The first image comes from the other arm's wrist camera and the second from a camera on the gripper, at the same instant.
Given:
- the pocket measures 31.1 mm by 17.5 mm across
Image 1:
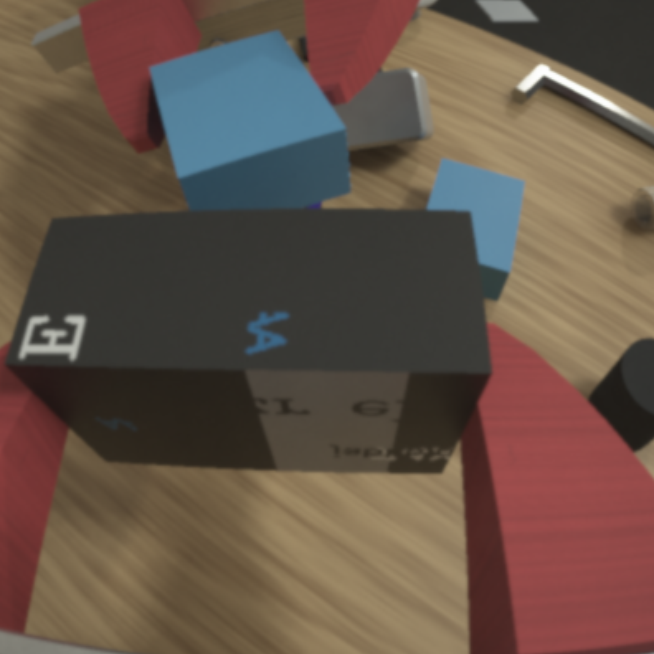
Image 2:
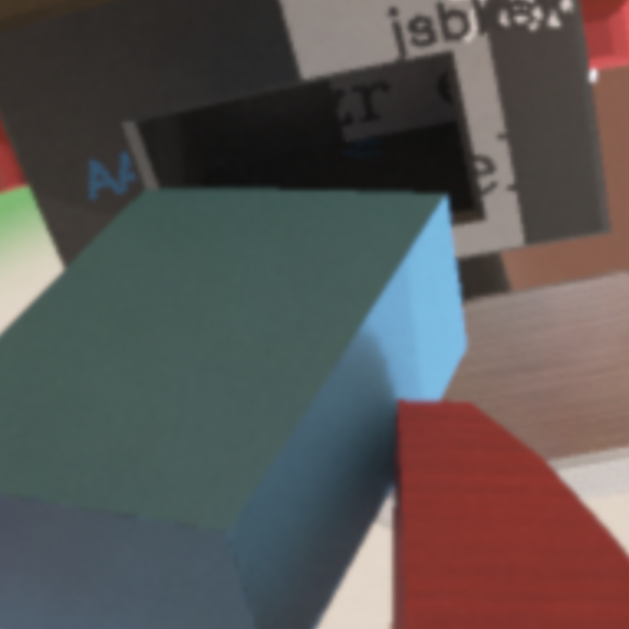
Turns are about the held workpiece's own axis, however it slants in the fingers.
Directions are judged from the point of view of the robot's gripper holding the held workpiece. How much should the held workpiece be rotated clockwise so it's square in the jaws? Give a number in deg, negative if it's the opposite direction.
12
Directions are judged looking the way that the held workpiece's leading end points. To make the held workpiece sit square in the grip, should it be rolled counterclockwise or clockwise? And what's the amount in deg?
Clockwise, 12°
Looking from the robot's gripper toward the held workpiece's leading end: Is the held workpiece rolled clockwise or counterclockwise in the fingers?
Counterclockwise
